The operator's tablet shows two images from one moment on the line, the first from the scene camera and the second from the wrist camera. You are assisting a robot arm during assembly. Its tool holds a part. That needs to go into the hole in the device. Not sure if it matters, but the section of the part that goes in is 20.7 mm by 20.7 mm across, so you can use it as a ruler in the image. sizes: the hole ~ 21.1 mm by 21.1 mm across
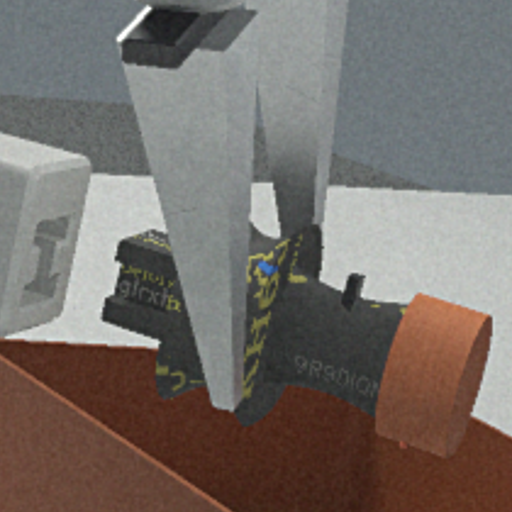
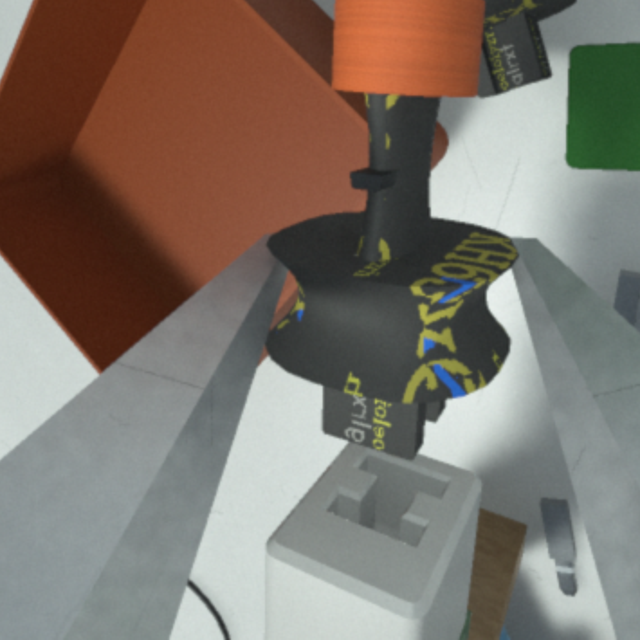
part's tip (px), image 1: (124, 273)
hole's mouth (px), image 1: (47, 263)
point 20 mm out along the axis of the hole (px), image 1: (121, 284)
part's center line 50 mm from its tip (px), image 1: (315, 336)
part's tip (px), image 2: (386, 422)
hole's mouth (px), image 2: (389, 492)
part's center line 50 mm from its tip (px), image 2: (399, 198)
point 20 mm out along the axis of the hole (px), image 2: (394, 416)
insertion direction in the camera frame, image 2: [-0.07, 0.97, 0.25]
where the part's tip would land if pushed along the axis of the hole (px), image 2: (380, 498)
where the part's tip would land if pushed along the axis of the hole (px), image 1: (51, 252)

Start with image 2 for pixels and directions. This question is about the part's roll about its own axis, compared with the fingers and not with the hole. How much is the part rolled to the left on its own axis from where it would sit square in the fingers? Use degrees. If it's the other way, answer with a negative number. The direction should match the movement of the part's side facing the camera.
+22

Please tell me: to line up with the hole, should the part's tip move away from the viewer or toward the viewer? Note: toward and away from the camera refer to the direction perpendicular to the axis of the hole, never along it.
away

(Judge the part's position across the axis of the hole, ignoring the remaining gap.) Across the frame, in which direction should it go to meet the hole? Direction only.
right

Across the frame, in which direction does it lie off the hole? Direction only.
left

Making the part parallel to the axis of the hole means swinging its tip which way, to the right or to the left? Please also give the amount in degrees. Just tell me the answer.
0 degrees

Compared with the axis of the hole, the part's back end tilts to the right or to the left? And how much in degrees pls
0 degrees

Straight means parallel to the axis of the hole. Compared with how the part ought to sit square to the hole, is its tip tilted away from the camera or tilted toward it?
Toward it

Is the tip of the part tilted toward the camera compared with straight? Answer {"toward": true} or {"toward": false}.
{"toward": true}
